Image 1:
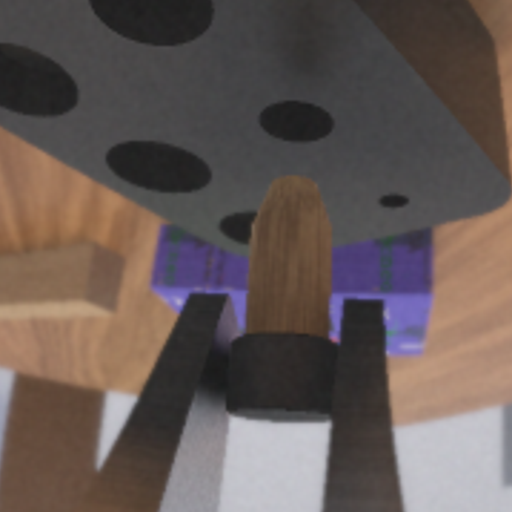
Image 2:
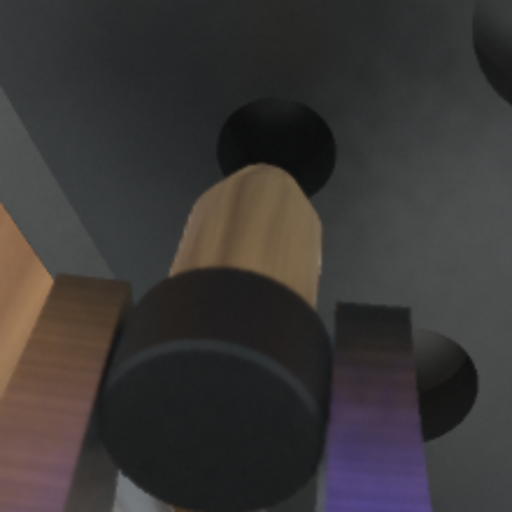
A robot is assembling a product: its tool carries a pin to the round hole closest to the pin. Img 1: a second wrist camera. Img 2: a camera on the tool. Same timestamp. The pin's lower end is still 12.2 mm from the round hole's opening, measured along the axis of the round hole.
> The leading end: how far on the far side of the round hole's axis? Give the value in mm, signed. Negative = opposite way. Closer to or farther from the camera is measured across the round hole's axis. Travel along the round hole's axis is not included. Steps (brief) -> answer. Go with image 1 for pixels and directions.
Image 1: leading end at (294, 186), round hole at (296, 122)
Image 2: leading end at (263, 198), round hole at (276, 152)
Let g be the gap along the axis, d the offset away from image 1's camera, and s the offset to the right in image 1
s ≈ 0.6 mm
In image 1 it looks 10.6 mm out along the axis: 0.84 g + 0.54 d = 10.6
In image 2 it looks 4.8 mm out along the axis: 0.44 g - 0.9 d - 0.07 s = 4.8
Solving: g = 12.2 mm, d = 0.6 mm
=> 0.6
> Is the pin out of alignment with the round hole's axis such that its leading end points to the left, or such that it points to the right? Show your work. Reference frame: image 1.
Leading end at (294, 186)
30 mm back along its center line: (285, 367)
If it were straight, that would be at (279, 367)
The difference has a component of 5.5 px to the right
At about 6.78 px/mm, that's 5.5 / 6.78 = 0.8 mm
Its rear end leans asin(0.8 / 30) = 2° that way, so its leading end points to the left
=> Left
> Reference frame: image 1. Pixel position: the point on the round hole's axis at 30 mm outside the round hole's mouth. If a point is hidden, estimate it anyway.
(282, 288)
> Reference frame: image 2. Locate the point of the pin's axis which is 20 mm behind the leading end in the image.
(238, 307)
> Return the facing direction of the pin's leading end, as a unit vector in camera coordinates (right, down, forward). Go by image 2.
[0.09, -0.31, 0.95]
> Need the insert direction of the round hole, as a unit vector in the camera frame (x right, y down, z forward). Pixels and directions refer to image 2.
[0.06, -0.31, 0.95]
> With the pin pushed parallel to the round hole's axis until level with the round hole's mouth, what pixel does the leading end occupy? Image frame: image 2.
(272, 147)
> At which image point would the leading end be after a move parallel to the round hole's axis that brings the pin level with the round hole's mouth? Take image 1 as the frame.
(299, 124)
